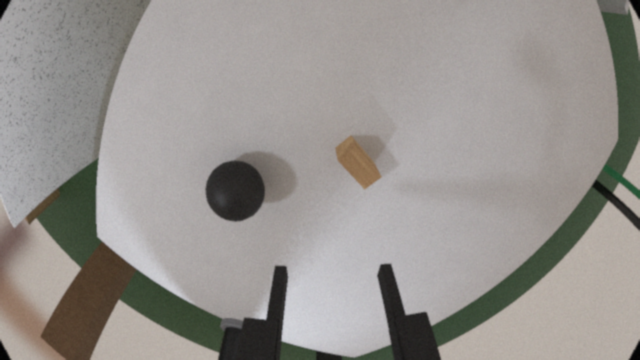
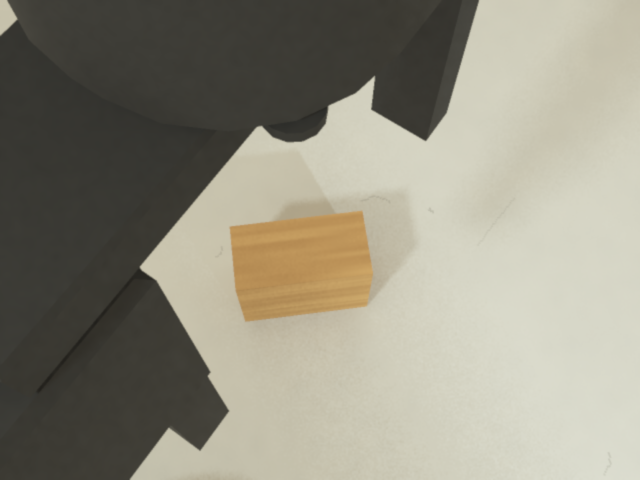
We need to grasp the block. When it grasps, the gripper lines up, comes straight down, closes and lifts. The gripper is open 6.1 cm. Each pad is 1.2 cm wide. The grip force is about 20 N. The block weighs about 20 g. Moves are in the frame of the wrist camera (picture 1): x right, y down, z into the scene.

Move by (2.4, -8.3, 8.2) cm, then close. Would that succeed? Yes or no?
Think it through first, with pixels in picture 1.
Open fingertips: (322, 157) and (381, 157)
Their height above the table: 2.1 cm
Way in: clear.
The fingers overlap it by 1.3 cm from their tips.
Width at the pads: 3.6 cm
Once gripped, the pads press on it about 5° from head-on.
Weight: about 20 g
Center of mass: (357, 161), 0.8 cm horizontally from the middle of where it's gripped
The pads can hold that.
Answer: Yes

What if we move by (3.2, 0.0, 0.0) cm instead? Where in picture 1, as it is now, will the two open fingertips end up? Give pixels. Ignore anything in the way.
(335, 270) and (420, 263)

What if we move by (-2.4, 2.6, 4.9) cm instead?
(270, 273) and (337, 274)

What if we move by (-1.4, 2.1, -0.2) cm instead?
(269, 296) and (357, 297)

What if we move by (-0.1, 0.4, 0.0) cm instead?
(286, 275) and (376, 273)
